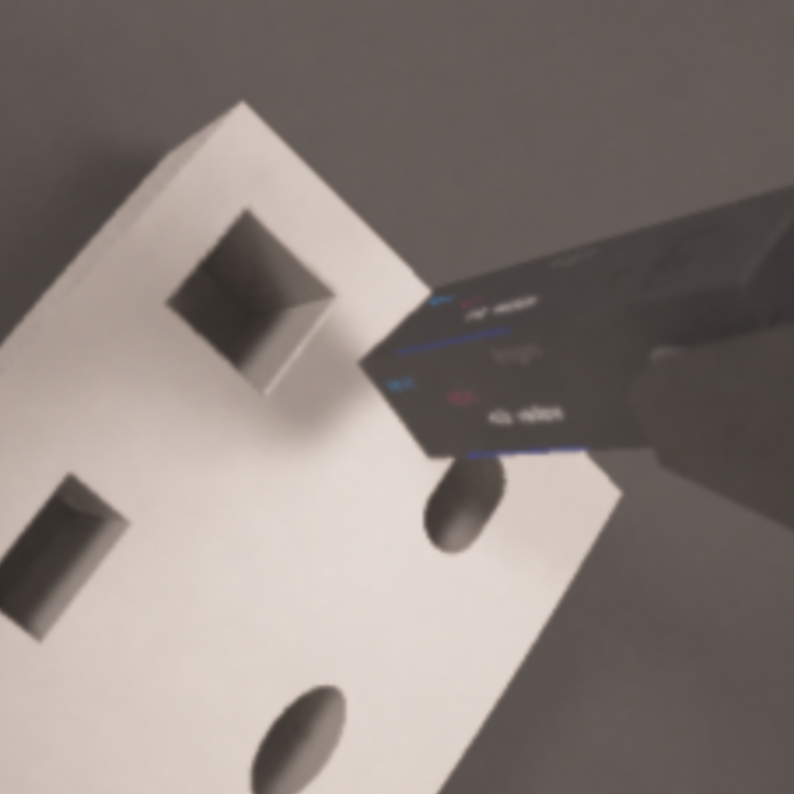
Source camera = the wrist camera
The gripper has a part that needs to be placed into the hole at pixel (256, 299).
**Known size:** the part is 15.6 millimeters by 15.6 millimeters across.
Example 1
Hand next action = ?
Twist the part 11° counterclockwise, as seen from its rear end. Move the part 13.7 mm up in the image and 14.1 mm towards the camera. Then slide it straight in.
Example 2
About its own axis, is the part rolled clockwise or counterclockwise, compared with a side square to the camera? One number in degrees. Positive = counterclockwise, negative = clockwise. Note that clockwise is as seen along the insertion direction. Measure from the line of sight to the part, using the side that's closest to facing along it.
30
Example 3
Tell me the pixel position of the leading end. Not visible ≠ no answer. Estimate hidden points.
(430, 373)
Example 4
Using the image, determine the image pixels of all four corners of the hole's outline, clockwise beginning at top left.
(248, 207), (338, 295), (264, 392), (168, 303)
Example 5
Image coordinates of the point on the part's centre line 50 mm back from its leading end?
(727, 321)
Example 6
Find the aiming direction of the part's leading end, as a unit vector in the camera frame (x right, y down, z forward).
[-0.44, 0.10, 0.89]
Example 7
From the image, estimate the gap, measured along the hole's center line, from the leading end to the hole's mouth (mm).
16.8 mm
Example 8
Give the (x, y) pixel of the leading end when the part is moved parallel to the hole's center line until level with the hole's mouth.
(364, 380)
